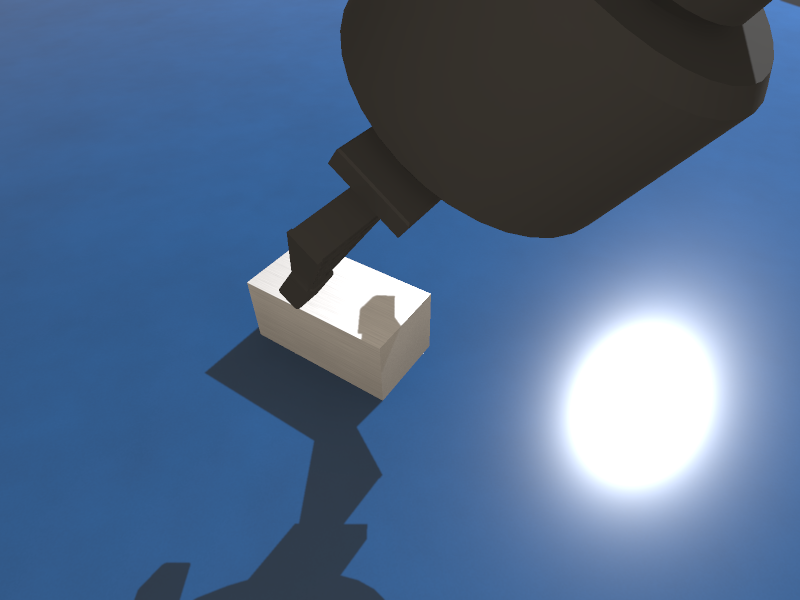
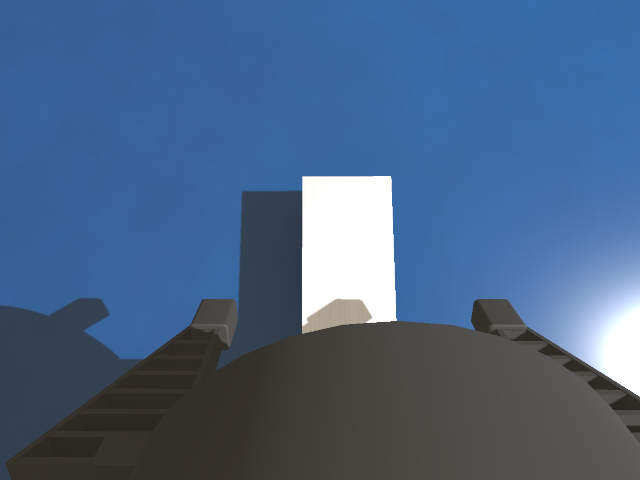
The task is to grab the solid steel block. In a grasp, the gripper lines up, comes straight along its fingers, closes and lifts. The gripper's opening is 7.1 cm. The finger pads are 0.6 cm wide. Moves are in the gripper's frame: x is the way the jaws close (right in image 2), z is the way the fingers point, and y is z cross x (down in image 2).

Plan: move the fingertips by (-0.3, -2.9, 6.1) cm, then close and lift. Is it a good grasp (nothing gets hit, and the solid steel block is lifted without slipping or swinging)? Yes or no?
No

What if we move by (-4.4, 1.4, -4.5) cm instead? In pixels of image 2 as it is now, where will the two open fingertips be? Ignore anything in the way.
(13, 466) and (326, 467)

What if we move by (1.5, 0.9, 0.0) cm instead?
(288, 336) and (517, 337)

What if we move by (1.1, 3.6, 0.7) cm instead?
(280, 388) and (484, 388)

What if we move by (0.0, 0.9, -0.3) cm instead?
(238, 341) and (470, 341)

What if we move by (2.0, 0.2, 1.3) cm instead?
(304, 295) and (519, 295)

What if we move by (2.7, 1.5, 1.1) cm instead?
(325, 331) and (537, 332)

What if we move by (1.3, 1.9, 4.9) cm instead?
(292, 287) and (463, 287)

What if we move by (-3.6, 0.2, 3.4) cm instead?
(156, 266) and (347, 266)
